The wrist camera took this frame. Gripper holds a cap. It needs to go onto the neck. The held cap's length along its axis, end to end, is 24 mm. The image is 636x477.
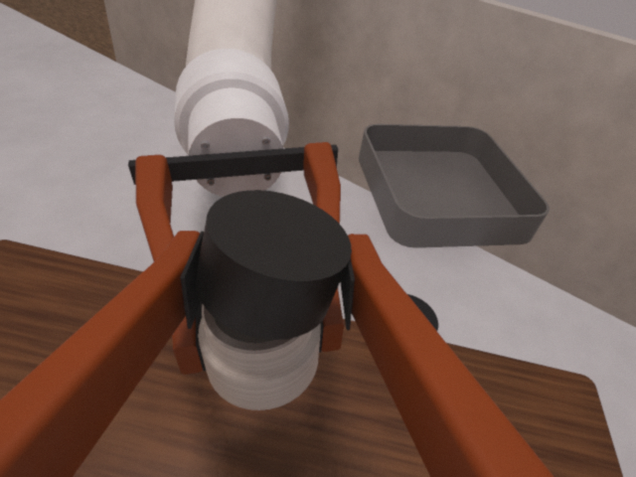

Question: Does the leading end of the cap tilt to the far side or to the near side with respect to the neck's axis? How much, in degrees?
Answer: 7° to the near side
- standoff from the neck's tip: 8.8 mm
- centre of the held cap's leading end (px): (264, 287)
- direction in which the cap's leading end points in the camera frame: [-0.29, 0.78, 0.55]
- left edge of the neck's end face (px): (203, 308)
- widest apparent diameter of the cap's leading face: 136 px
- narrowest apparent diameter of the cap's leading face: 91 px
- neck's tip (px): (258, 303)
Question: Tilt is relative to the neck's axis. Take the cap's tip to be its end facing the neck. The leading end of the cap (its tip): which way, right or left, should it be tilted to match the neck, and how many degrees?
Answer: Right, 15°
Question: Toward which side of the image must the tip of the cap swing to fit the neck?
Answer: Right
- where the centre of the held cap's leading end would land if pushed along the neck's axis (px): (265, 303)
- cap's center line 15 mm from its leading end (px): (274, 252)
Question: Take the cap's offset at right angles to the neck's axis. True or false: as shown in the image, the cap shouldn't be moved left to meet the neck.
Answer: False
